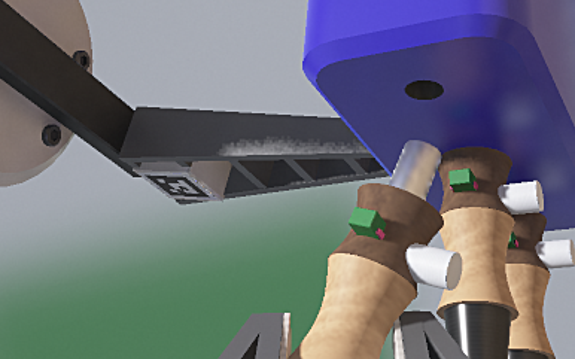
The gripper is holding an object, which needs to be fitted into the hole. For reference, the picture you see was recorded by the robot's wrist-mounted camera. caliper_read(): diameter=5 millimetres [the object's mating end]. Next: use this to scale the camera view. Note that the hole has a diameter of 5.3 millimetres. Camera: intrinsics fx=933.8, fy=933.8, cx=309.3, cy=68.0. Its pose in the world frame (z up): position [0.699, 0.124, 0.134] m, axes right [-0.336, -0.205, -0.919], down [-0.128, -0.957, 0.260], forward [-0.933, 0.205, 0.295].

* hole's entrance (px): [424, 90]
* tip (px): [423, 150]
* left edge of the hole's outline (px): [404, 90]
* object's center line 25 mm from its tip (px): [351, 326]
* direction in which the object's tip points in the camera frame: [0.40, -0.79, 0.47]
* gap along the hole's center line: 9.1 mm
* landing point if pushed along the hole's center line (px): [424, 89]
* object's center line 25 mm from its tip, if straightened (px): [422, 342]
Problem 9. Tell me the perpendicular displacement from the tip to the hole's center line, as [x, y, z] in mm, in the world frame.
[-0.1, 0.0, 0.0]
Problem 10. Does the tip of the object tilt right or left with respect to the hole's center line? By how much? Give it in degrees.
right, 19°
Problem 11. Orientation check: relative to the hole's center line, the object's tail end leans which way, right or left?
left
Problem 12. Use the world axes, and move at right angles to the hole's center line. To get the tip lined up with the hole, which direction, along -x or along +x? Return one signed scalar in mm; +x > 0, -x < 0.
-0.1
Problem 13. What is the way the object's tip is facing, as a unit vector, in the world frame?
[-0.47, 0.77, -0.43]
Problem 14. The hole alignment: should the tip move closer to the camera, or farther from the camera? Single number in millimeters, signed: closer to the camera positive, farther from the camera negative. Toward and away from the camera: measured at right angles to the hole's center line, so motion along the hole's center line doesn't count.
-0.1
